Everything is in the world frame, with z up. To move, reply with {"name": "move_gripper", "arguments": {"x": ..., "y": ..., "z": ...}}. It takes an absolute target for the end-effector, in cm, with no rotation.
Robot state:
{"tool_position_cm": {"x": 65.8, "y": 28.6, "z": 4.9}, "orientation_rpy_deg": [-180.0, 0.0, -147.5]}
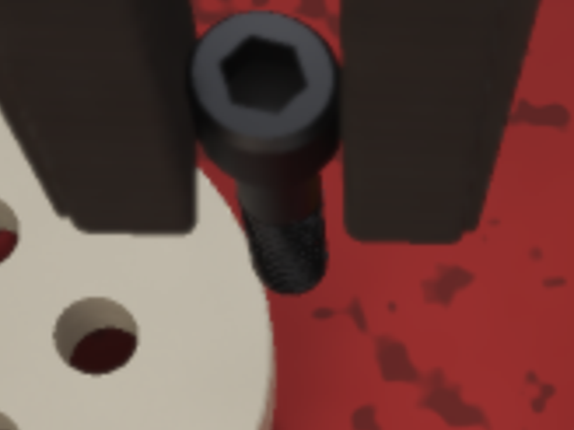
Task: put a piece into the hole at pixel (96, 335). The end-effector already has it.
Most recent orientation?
[-180.0, 0.0, -147.5]
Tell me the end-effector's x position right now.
65.8 cm
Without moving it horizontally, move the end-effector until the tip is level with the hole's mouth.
{"name": "move_gripper", "arguments": {"x": 65.8, "y": 28.6, "z": 3.8}}
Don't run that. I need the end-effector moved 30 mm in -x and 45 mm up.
{"name": "move_gripper", "arguments": {"x": 62.8, "y": 28.6, "z": 9.4}}
